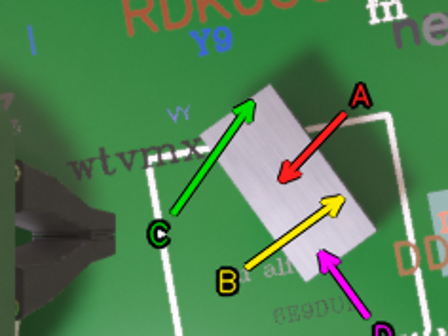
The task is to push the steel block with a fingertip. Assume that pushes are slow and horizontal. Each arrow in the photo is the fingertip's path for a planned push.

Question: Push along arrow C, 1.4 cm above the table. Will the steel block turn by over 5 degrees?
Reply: Yes.
